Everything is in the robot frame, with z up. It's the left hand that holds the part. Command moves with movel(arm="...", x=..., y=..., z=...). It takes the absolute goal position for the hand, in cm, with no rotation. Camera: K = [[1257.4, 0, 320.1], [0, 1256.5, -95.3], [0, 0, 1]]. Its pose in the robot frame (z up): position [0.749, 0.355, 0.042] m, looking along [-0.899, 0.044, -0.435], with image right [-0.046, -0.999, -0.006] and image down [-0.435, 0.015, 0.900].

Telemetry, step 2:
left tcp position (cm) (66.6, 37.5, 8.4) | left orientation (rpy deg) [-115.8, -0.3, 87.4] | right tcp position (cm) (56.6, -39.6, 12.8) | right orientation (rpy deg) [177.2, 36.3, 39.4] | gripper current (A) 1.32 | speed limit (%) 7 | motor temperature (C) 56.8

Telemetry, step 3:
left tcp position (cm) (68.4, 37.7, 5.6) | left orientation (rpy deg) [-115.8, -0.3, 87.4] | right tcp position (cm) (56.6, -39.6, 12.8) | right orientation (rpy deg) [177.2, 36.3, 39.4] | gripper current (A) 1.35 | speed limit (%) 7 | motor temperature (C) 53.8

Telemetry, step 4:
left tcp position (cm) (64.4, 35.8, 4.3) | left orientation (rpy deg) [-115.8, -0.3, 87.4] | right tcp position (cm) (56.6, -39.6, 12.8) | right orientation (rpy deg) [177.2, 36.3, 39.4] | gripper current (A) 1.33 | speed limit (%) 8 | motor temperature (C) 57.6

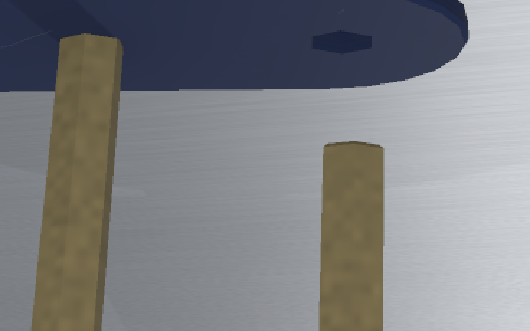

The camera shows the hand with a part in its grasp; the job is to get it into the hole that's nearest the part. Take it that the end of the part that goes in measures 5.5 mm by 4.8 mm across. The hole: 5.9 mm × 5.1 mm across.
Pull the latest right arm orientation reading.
[177.2, 36.3, 39.4]
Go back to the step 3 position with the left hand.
movel(arm="left", x=68.4, y=37.7, z=5.6)
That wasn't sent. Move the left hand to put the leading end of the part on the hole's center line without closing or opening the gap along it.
movel(arm="left", x=64.3, y=35.9, z=4.3)
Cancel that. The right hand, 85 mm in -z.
movel(arm="right", x=56.6, y=-39.6, z=4.3)
